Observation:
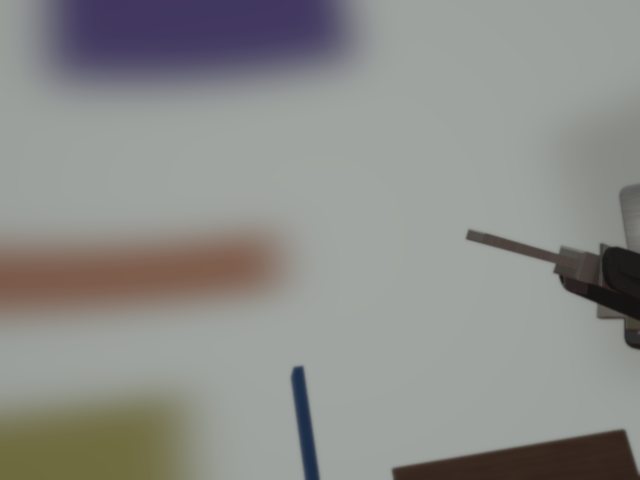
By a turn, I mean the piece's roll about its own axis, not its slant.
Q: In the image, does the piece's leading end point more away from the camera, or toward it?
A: Toward

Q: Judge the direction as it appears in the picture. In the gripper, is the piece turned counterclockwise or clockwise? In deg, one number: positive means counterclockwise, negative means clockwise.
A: -18

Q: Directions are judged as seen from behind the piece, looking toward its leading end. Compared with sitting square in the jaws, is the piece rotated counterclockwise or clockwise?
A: Counterclockwise

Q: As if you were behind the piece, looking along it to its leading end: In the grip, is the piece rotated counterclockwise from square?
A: Yes
